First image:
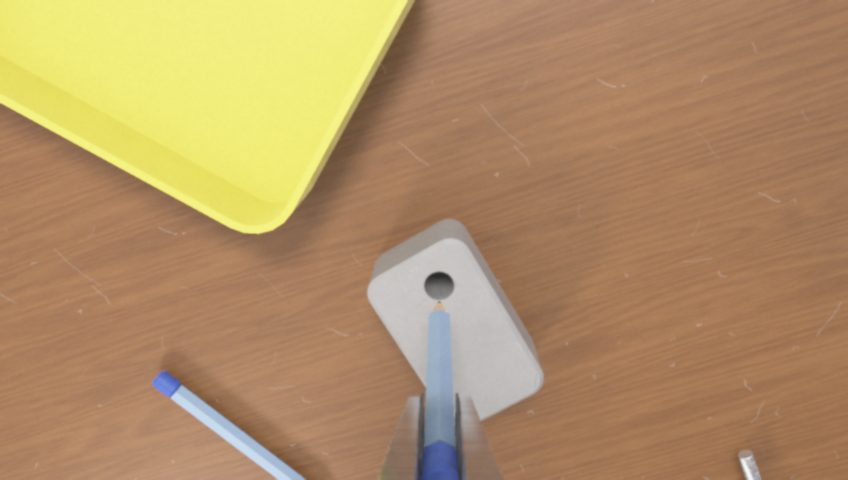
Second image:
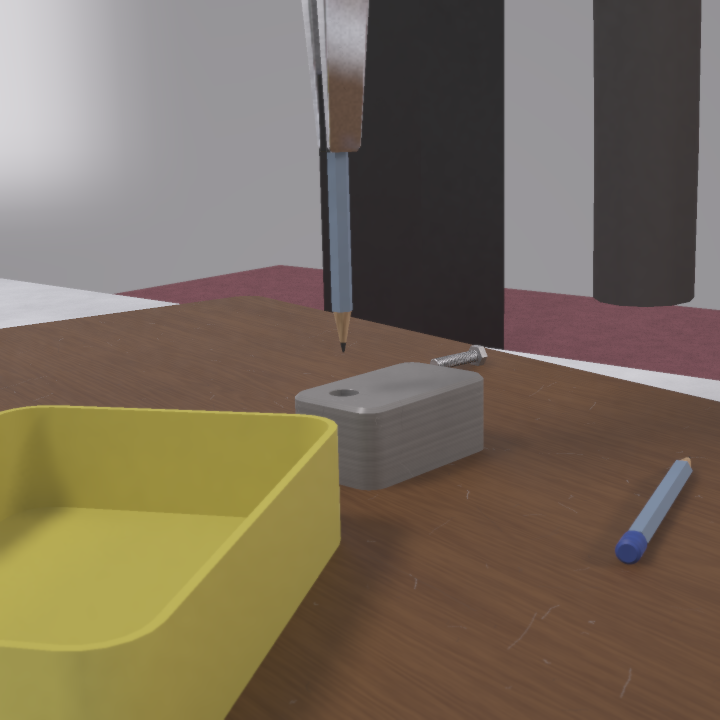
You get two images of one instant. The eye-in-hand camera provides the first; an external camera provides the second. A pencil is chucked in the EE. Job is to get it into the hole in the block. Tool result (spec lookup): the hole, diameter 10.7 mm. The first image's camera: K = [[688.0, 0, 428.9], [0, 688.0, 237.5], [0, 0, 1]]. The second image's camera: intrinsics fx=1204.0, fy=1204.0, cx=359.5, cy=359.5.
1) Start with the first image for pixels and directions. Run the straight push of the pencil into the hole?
Yes. It's lined up and straight, so slide it straight in.
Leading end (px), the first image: [439, 301]
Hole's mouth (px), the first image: [439, 286]
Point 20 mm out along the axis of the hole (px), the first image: [439, 307]
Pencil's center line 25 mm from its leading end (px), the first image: [439, 332]
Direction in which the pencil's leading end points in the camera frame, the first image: [0.01, -0.28, 0.96]
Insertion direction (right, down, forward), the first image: [0.01, -0.28, 0.96]
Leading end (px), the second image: [343, 352]
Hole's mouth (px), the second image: [344, 392]
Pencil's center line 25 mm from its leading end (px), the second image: [341, 282]
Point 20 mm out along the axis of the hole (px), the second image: [342, 337]
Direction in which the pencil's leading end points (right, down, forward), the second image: [0.03, 0.98, 0.22]
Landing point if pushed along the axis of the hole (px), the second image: [344, 392]
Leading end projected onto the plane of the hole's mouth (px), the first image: [439, 286]
